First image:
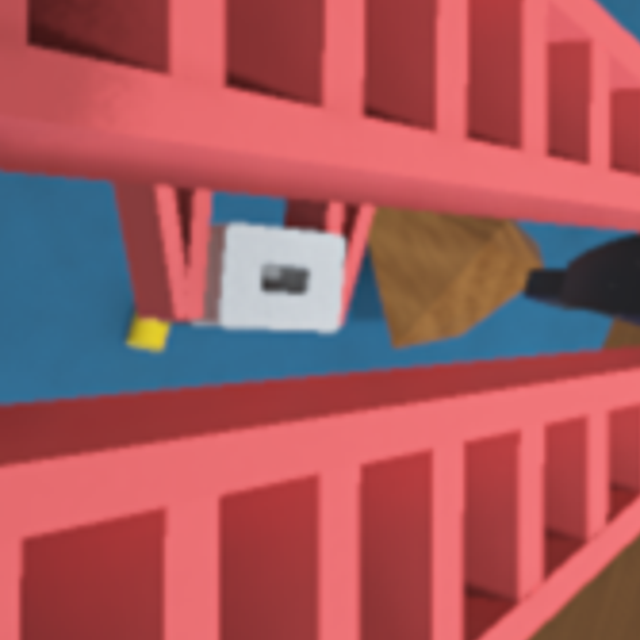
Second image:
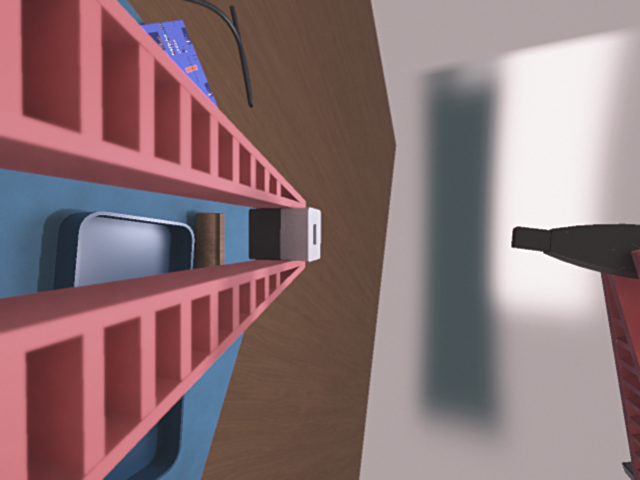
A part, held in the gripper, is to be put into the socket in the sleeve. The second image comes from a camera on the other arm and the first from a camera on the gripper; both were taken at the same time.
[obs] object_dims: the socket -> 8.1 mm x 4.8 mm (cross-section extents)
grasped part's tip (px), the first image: [547, 289]
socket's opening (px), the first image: [285, 279]
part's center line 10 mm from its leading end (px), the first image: [591, 290]
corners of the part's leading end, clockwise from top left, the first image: [527, 267], [574, 282], [567, 310], [520, 297]
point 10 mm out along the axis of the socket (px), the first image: [316, 279]
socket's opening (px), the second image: [314, 234]
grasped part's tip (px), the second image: [513, 236]
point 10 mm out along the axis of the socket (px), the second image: [340, 234]
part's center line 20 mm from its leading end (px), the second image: [585, 245]
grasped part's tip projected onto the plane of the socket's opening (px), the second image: [315, 235]
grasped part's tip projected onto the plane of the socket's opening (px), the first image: [283, 287]
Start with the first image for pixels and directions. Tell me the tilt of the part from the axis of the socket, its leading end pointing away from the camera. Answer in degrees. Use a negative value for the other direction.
+7.3
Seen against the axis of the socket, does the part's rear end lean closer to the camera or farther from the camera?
closer
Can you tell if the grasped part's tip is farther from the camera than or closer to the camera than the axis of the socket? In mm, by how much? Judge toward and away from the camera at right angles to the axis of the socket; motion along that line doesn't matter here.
0 mm
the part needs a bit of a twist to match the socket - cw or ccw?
ccw
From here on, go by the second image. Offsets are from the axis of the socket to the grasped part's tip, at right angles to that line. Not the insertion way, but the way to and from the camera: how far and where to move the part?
1 mm closer to the camera
